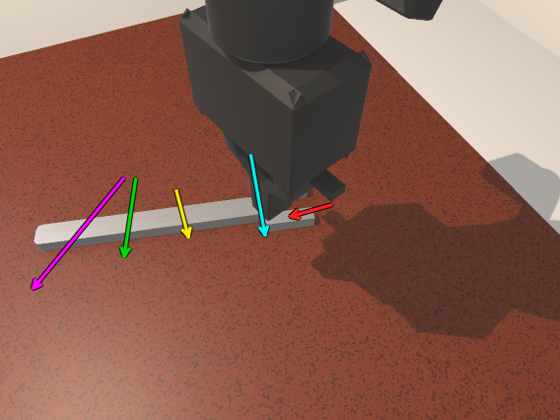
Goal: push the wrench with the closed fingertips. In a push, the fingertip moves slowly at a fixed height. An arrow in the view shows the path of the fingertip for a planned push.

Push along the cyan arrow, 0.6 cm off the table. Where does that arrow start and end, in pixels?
From [250, 155] to [265, 234]

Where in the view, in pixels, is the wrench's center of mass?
[189, 218]

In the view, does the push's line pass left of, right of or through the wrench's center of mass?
Right of it

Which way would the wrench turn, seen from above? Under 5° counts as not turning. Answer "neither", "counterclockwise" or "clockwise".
clockwise
